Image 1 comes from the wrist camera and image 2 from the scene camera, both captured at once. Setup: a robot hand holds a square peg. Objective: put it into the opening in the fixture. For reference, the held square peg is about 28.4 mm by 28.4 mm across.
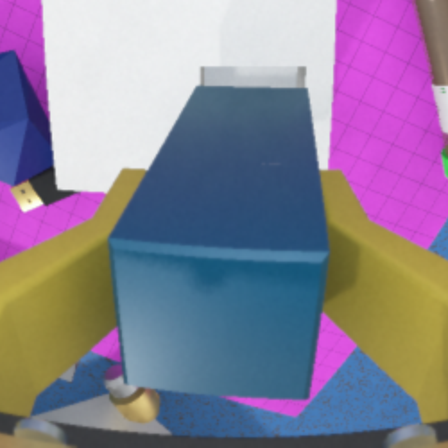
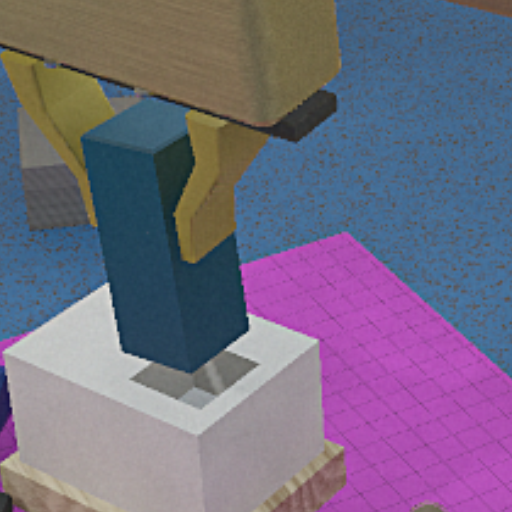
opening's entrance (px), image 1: (252, 116)
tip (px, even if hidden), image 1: (251, 137)
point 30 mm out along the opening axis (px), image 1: (256, 159)
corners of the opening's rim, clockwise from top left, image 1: (199, 66), (306, 66), (301, 163), (200, 163)
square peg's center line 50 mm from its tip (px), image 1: (233, 239)
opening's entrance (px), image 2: (195, 371)
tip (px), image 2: (186, 343)
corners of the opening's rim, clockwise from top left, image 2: (128, 379), (189, 335), (260, 363), (200, 409)
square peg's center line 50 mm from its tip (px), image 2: (161, 201)
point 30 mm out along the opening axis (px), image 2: (187, 291)
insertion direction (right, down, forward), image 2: [0.00, 0.86, 0.52]
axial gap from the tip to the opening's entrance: 11.5 mm
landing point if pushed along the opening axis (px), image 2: (189, 373)
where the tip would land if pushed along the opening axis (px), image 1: (249, 122)
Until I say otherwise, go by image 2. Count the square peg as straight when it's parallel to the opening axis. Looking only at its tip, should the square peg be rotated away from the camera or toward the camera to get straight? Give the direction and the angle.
Away from the camera, 4°
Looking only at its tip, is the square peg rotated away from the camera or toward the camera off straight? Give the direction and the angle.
Toward the camera, 4°
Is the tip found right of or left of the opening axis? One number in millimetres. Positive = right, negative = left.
-1.8
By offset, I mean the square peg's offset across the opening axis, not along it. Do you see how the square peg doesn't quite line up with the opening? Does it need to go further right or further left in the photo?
It needs to go further right.
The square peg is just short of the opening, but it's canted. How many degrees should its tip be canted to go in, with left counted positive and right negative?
+4°
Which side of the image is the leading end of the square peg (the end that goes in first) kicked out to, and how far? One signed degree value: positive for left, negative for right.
-4°
